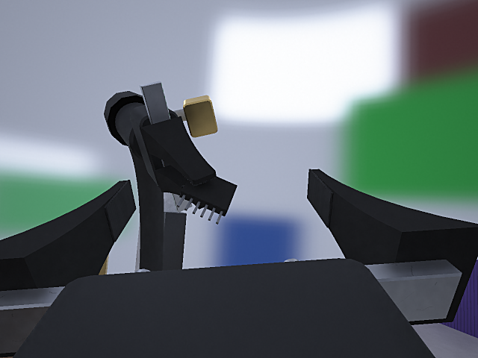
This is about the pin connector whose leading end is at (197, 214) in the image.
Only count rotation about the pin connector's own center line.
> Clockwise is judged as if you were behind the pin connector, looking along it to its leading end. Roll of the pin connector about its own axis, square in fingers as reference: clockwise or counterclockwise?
counterclockwise

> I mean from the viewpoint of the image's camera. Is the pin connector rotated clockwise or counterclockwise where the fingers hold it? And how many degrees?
27 degrees clockwise
